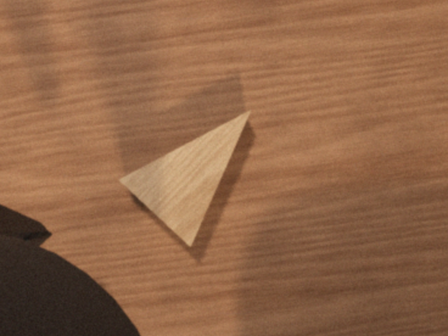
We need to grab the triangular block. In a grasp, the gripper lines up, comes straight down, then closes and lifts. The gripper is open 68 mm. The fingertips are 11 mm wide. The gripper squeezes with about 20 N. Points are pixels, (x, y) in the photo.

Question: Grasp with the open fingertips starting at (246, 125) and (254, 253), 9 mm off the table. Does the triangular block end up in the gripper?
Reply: No
